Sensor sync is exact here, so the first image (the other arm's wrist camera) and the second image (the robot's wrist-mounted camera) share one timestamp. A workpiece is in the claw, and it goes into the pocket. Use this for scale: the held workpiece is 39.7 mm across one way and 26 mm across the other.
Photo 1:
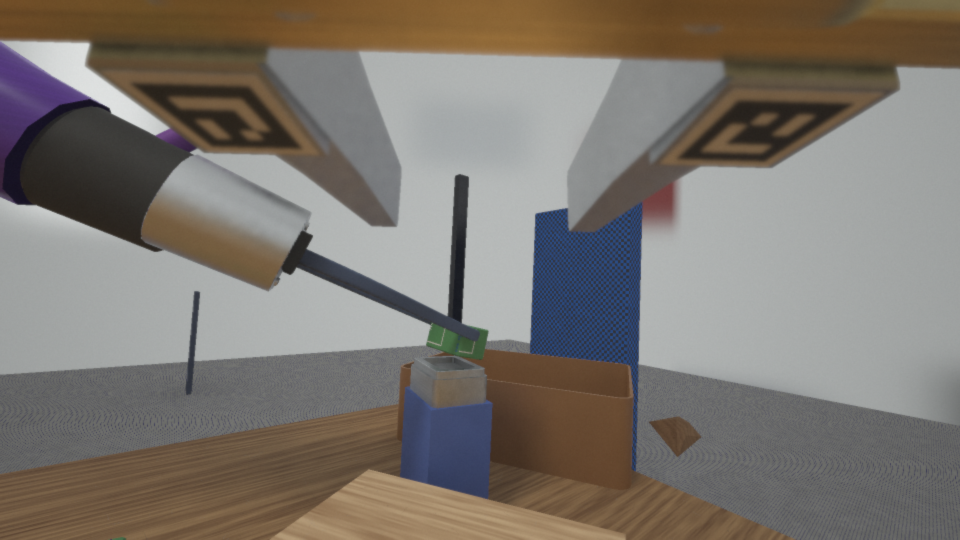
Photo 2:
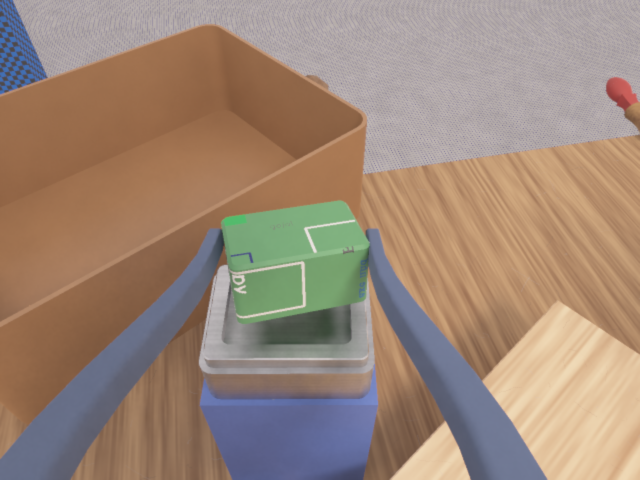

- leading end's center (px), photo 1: (453,352)
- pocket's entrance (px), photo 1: (447,362)
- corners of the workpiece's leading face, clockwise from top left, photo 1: (426,345), (450,349), (482,360), (457,356)
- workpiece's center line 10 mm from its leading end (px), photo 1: (456,339)
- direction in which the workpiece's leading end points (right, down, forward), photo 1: [-0.22, 0.96, -0.15]
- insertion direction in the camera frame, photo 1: [-0.05, 1.00, -0.05]
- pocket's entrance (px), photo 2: (288,308)
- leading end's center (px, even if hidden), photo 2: (295,286)
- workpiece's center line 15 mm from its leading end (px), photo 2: (293,249)
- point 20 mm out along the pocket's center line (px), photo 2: (284,269)
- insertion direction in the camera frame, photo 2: [0.00, 0.67, 0.74]
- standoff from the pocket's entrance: 0.8 cm
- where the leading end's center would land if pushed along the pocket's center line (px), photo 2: (296,300)
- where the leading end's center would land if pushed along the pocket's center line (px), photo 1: (452,363)
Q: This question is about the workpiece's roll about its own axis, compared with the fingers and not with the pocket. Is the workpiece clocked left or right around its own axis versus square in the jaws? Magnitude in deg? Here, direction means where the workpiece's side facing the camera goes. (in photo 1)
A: 14.7 degrees right
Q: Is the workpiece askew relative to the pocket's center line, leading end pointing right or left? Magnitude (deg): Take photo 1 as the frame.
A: 10.5 degrees left
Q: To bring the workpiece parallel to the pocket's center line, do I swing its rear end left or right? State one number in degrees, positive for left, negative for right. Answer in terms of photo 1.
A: 10.5
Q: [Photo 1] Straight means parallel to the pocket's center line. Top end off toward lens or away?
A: away
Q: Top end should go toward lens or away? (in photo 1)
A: toward
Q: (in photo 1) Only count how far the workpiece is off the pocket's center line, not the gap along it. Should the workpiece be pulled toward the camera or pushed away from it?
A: pushed
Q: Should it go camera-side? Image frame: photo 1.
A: No.
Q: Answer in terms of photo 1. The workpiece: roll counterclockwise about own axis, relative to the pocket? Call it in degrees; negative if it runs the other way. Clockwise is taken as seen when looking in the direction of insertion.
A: 14.8
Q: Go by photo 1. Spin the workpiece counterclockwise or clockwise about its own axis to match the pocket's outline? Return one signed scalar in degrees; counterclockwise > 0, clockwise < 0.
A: -14.8
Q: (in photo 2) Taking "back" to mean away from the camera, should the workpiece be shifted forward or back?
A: forward
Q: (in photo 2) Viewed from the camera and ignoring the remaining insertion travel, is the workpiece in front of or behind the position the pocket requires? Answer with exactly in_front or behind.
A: behind
